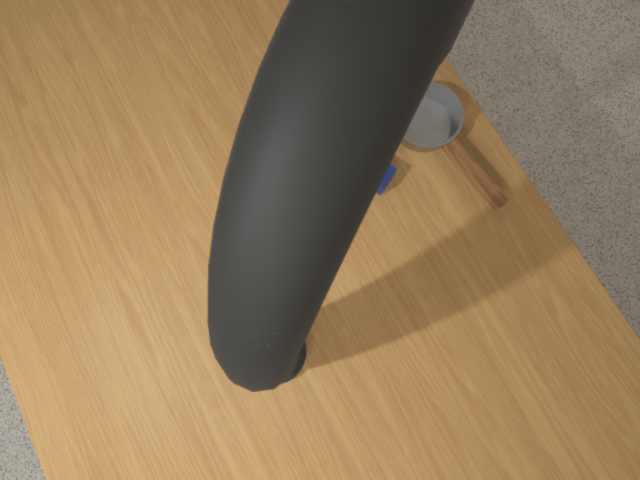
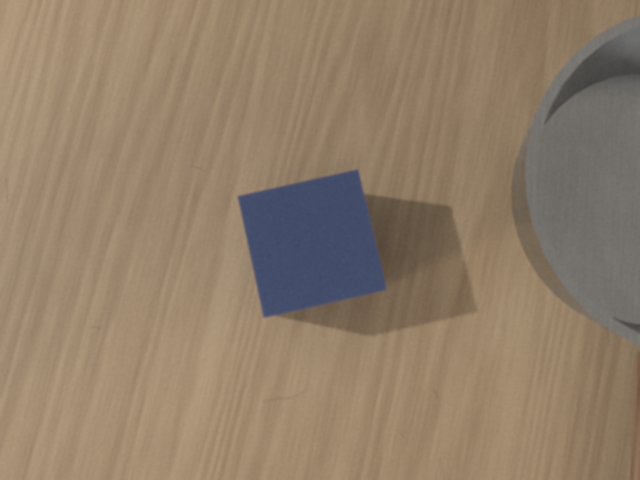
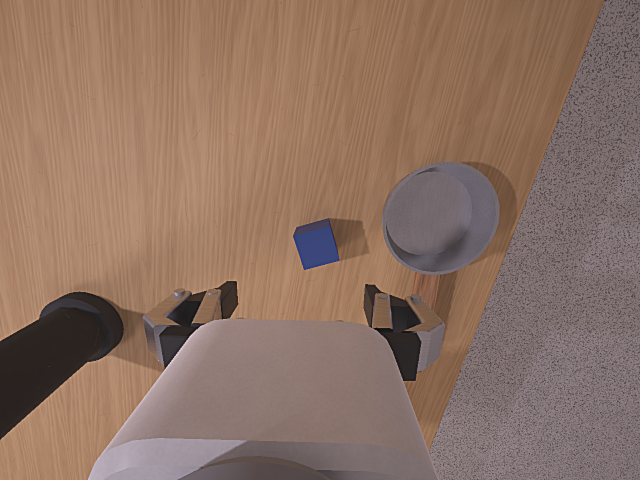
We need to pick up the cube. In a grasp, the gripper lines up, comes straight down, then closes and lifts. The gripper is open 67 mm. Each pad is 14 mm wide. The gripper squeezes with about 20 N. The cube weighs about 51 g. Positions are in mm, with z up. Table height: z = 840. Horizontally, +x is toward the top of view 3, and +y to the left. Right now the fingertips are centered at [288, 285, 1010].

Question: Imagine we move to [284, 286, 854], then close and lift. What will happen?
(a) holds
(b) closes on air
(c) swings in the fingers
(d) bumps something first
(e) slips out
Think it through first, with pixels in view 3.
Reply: Open fingertips: [281, 228] and [342, 230]
Their height above the table: 14 mm
Way in: clear.
The fingers overlap it by 24 mm from their tips.
Width at the pads: 42 mm
Once gripped, the pads press on it about 15° from head-on.
Weight: about 51 g
Center of mass: [316, 243], 15 mm horizontally from the middle of where it's gripped
The pads can hold that.
Answer: a

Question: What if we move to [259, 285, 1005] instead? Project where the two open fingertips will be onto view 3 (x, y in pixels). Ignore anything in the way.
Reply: [244, 335] and [360, 338]

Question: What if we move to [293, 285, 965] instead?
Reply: [256, 255] and [354, 258]

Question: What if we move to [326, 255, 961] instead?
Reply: [300, 206] and [402, 209]

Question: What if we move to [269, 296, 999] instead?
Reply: [227, 313] and [341, 316]
